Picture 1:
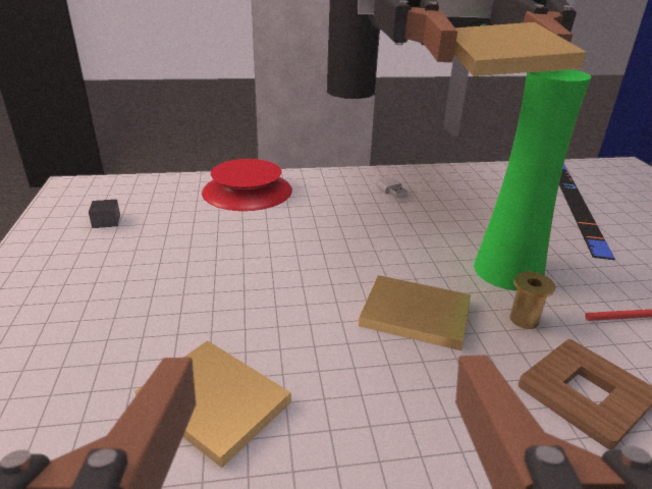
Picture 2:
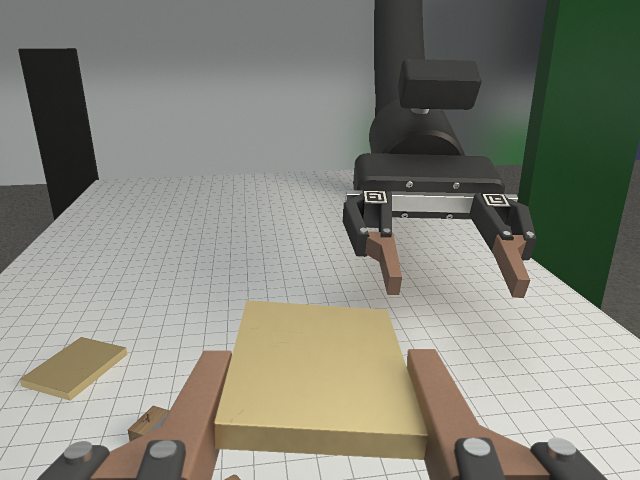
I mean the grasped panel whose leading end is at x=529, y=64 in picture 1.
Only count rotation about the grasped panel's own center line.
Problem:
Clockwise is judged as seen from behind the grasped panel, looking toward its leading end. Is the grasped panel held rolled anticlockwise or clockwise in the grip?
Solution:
clockwise

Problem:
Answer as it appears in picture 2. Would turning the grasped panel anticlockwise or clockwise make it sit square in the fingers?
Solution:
anticlockwise

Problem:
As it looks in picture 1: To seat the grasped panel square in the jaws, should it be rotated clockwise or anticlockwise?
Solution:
clockwise

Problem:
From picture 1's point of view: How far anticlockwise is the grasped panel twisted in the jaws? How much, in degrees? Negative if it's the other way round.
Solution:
5
